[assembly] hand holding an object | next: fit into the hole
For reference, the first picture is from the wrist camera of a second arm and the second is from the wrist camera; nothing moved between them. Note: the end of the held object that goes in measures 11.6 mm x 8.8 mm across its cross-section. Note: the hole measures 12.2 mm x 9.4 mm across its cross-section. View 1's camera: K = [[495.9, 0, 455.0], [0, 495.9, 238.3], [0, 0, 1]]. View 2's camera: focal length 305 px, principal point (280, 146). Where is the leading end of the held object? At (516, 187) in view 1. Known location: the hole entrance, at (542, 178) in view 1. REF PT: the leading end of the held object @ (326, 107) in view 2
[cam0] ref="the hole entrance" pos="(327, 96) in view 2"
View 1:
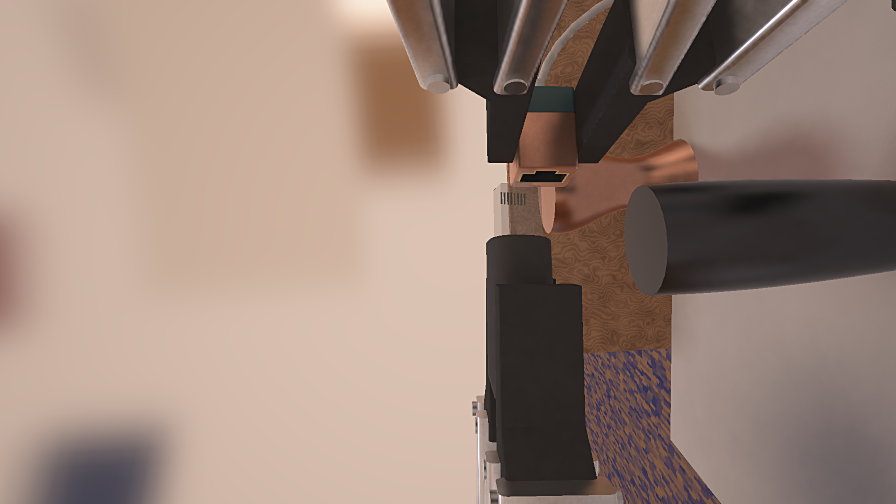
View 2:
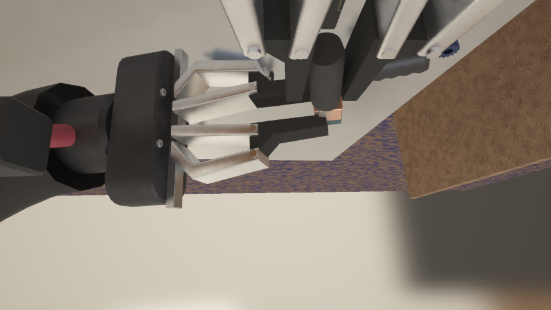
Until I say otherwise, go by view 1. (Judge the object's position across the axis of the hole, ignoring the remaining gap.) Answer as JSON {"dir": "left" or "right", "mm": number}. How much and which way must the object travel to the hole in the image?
{"dir": "right", "mm": 7.2}
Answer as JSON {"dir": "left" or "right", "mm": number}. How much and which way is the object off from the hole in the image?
{"dir": "left", "mm": 7.2}
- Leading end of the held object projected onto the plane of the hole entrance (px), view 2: (326, 109)
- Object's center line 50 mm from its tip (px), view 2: (325, 57)
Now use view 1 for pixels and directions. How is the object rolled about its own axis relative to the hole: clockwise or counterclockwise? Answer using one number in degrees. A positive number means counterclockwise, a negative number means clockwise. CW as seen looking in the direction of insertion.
-12.0
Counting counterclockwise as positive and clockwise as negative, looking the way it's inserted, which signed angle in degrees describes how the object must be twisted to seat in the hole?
12.0°
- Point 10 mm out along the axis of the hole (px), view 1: (544, 212)
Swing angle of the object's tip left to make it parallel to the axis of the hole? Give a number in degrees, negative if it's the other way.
0.0
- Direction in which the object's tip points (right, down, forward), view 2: [0.15, 0.26, 0.95]
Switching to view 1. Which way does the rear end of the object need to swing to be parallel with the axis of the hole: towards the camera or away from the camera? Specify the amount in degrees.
0.0 degrees
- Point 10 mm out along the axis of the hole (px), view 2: (326, 89)
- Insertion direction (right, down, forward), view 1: [0.00, -0.98, 0.22]
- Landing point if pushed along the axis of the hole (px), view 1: (516, 176)
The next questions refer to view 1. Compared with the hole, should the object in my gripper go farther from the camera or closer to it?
It should go farther from the camera.
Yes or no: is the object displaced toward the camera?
Yes
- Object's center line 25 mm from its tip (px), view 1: (519, 276)
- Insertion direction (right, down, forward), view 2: [0.15, 0.26, 0.95]
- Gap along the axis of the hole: 3.1 mm
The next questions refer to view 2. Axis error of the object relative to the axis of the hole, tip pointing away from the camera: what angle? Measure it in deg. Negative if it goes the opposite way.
0.0
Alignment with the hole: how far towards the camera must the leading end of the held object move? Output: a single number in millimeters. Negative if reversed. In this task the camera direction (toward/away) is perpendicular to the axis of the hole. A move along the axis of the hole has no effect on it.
-7.5
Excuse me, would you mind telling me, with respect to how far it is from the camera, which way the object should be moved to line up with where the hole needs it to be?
Farther from the camera
